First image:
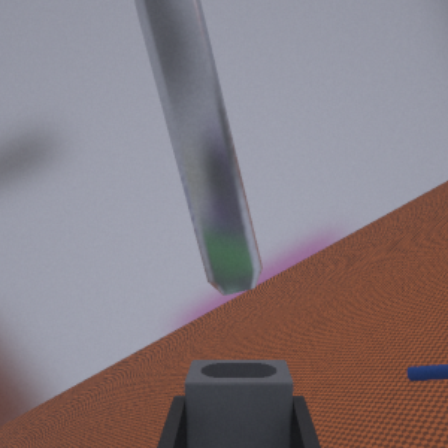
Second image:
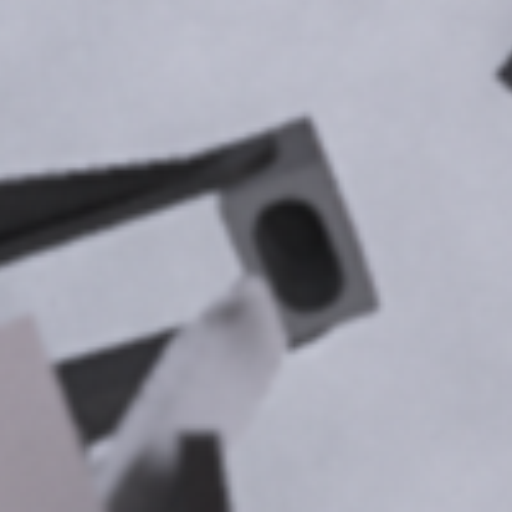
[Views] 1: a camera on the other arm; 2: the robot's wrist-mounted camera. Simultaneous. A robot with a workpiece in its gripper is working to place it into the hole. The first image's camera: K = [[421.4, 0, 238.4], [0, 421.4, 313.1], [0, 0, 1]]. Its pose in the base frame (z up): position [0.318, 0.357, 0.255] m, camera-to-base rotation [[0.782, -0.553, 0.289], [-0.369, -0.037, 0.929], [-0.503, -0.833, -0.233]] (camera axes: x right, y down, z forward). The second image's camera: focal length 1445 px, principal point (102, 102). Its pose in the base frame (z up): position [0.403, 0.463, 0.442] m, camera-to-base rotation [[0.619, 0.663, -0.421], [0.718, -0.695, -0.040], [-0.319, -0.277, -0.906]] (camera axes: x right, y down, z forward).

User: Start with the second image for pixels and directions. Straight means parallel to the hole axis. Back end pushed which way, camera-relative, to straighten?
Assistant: Away from the camera.
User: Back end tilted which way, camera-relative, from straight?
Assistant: Toward the camera.
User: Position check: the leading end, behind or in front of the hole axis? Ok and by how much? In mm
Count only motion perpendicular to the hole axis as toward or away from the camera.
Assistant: 1.8 mm behind
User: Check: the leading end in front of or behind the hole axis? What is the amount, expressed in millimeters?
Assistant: 1.8 mm behind
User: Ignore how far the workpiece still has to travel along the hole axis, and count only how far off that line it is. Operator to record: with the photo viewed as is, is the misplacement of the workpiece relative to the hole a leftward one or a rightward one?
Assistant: Leftward
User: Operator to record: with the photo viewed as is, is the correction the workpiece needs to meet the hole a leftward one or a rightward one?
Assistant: Rightward
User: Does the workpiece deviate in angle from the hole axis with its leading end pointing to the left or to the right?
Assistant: right
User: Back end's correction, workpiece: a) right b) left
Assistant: a
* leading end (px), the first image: (239, 291)
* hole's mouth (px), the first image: (238, 370)
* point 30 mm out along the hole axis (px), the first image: (238, 254)
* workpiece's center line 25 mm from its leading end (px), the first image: (212, 183)
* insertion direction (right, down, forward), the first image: [0.00, 0.98, 0.20]
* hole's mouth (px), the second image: (298, 256)
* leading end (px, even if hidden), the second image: (261, 316)
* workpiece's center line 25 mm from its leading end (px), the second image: (245, 339)
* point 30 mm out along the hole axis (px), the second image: (308, 319)
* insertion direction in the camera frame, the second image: [0.09, -0.19, 0.98]
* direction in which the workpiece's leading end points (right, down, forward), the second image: [0.19, 0.03, 0.98]
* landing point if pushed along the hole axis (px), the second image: (258, 271)
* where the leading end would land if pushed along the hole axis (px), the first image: (239, 379)
